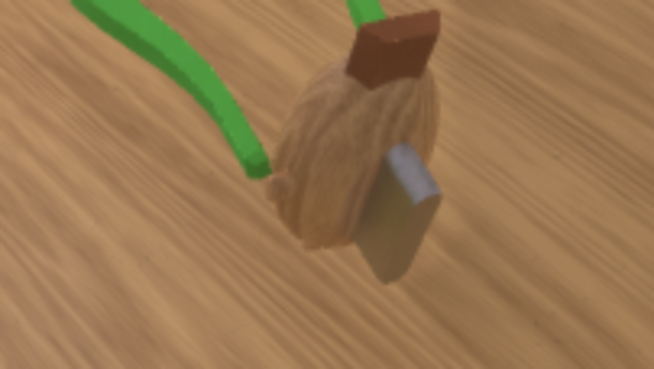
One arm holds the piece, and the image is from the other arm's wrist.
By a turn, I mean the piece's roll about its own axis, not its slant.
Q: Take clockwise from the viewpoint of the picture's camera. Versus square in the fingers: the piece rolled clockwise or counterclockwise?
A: clockwise
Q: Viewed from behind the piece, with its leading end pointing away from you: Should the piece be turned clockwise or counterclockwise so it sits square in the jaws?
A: clockwise
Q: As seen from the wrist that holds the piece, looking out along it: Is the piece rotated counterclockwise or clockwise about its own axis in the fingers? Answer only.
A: counterclockwise
